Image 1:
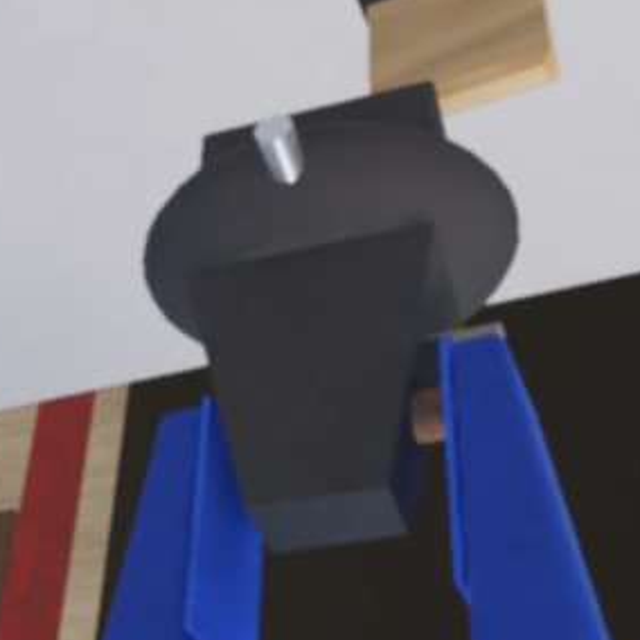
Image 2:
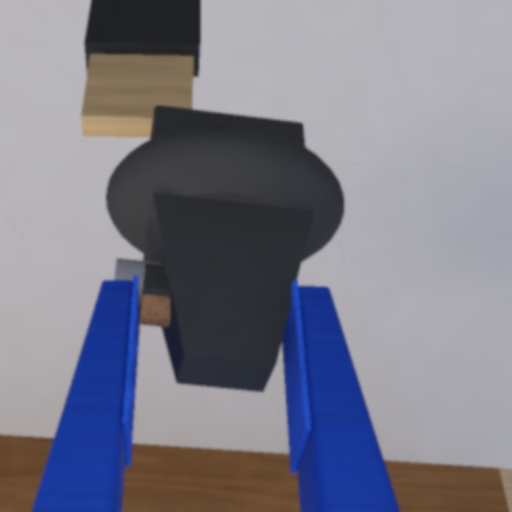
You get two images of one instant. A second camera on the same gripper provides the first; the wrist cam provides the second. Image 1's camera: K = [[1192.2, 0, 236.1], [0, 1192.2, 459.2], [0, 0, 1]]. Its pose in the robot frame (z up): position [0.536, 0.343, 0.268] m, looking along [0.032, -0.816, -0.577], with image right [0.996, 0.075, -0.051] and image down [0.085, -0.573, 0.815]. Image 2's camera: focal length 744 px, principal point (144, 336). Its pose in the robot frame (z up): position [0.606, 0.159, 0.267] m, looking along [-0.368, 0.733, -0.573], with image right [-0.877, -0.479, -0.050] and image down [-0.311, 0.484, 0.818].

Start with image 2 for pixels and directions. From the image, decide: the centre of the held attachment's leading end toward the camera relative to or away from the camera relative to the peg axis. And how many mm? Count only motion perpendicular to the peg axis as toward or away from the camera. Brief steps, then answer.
Image 2: leading end at (224, 137), peg at (136, 131)
Image 1: leading end at (326, 144), peg at (464, 100)
Let g be the gap along the axis, d the offset away from image 2's camera, and s the offset to the right in image 2
s ≈ 17.9 mm
In image 2 it looks -0.5 mm out along the axis: 0.64 g + 0.77 d - 0.07 s = -0.5
In image 1 it looks 2.9 mm out along the axis: 0.62 g - 0.77 d + 0.16 s = 2.9
Solving: g = 0.6 mm, d = 0.5 mm
So: away, 0.5 mm

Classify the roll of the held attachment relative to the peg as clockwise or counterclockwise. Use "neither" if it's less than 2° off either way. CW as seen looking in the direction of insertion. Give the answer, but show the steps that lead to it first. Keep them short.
Across its leading end, its midline runs from (151, 128) to (296, 145)
Matched to the peg, that would run from (150, 135) to (298, 139)
So it's rolled about 6° clockwise
So: clockwise

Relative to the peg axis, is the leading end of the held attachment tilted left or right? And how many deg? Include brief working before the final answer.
Leading end at (224, 137)
50 mm back along its center line: (224, 337)
If it were straight, that would be at (227, 337)
The difference has a component of 2.6 px left
At about 6.08 px/mm, that's 2.6 / 6.08 = 0.4 mm
Its tail end leans asin(0.4 / 50) = 0° that way
So: 0°

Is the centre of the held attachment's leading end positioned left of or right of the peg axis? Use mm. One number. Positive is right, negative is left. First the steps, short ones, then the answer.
Leading end at (224, 137), peg at (136, 131)
Gap along the axis ≈ 0.5 mm
Pushed straight on, it lands at (224, 135)
Its miss has a component of 87.9 px right
Scale that way ≈ 4.9 px/mm
Offset = 87.9 / 4.9 = 17.9 mm
So: 17.9

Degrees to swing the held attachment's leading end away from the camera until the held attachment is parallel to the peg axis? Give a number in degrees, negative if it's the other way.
0

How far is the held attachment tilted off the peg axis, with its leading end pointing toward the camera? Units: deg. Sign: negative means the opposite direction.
0

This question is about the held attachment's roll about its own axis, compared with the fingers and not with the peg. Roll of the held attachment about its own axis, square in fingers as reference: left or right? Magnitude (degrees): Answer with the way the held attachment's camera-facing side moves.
right, 6°
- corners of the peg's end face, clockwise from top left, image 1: (383, 117), (543, 64), (548, 81), (389, 133)
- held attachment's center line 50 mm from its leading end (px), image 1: (326, 463)
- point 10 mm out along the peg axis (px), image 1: (469, 154)
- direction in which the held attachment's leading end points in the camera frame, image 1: [0.04, -0.81, 0.58]
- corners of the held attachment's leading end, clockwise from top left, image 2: (154, 103), (304, 121), (288, 168), (148, 152)
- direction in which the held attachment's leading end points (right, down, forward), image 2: [0.06, -0.82, 0.57]
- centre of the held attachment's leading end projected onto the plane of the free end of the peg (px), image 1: (326, 141)

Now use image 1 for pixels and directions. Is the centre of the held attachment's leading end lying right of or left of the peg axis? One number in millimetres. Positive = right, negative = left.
-17.3
